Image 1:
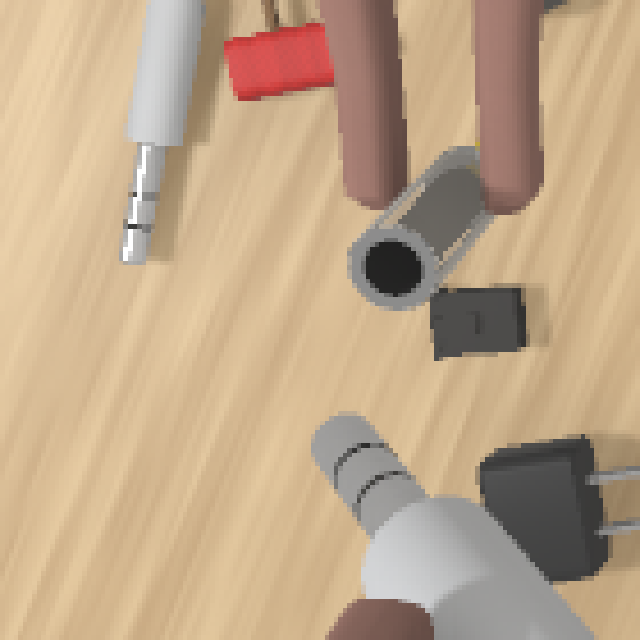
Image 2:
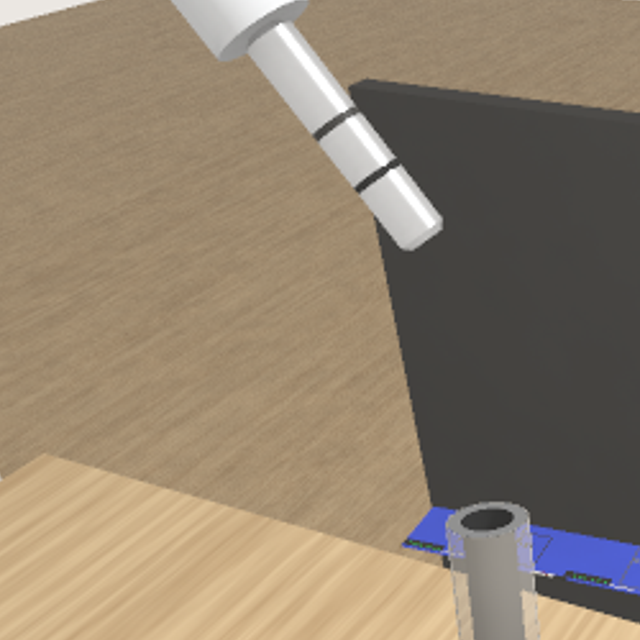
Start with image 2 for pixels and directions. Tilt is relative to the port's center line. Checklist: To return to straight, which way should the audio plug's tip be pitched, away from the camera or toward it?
The tip should be pitched 10° away from the camera.

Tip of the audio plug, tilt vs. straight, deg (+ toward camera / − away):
10°

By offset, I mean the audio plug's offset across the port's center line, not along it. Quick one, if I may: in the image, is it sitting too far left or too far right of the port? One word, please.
left

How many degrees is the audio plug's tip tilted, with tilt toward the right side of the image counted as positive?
32°

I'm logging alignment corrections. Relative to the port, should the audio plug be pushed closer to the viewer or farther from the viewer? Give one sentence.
It should be pushed closer to the viewer.

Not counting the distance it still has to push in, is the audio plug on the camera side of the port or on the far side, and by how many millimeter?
On the far side, 6 mm.

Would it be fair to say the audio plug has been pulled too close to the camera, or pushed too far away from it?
pushed
